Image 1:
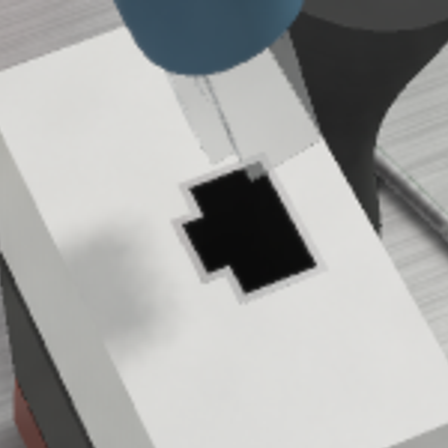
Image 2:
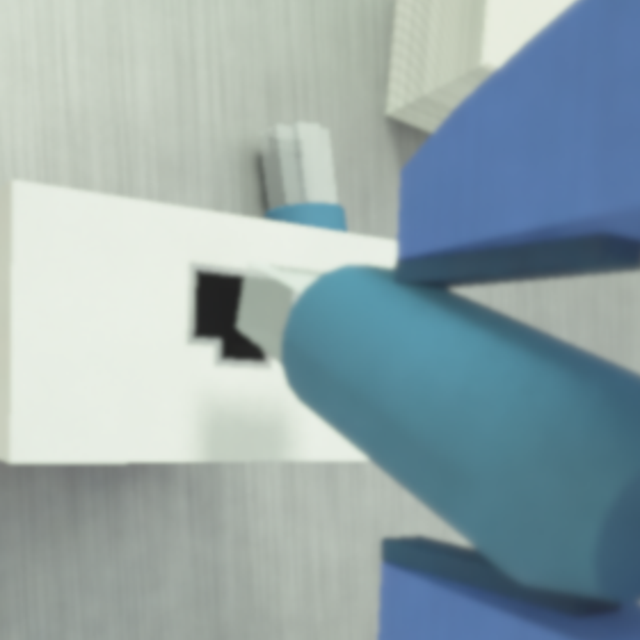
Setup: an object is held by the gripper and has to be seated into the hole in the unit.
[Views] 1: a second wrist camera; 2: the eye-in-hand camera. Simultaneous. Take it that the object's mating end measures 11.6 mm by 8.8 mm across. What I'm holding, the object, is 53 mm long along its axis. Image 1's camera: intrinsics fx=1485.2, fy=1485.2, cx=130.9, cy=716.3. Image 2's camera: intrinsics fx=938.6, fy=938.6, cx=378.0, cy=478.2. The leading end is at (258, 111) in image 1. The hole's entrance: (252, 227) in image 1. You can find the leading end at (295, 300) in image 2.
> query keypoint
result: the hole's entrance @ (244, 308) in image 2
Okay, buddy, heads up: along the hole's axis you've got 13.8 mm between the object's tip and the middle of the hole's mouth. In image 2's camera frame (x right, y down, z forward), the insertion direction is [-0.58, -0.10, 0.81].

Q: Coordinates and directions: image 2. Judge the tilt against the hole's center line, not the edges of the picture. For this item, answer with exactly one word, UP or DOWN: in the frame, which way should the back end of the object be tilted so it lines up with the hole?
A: UP

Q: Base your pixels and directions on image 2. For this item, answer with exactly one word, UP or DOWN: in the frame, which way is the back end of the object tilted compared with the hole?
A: DOWN

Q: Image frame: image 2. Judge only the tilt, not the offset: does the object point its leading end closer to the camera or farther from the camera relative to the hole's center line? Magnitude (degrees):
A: farther, 8°

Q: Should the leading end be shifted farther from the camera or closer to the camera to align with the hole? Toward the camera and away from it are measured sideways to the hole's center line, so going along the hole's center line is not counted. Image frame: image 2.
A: farther

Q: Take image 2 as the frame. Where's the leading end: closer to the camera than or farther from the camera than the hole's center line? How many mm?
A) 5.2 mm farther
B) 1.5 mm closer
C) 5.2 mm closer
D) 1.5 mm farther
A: B

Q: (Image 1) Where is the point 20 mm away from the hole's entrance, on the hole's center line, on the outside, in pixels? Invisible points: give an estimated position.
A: (271, 74)

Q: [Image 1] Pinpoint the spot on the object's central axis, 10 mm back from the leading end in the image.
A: (228, 32)

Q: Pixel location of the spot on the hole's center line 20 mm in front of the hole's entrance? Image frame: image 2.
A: (342, 299)

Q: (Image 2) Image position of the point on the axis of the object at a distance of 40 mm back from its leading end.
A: (532, 446)

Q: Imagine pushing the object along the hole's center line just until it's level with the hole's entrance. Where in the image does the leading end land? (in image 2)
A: (232, 306)

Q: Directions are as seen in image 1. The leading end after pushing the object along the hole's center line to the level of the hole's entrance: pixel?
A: (246, 213)

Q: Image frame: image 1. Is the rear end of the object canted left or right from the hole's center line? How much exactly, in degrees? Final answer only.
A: left, 17°
